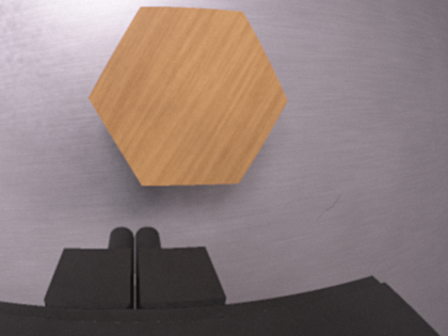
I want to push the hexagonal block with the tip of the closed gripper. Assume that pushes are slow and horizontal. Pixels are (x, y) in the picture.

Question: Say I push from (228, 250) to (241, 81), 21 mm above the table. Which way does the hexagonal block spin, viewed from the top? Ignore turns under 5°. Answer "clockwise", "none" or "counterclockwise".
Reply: counterclockwise

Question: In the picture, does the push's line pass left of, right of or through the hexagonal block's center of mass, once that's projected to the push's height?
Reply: Right of it

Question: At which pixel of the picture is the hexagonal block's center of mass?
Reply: (185, 95)
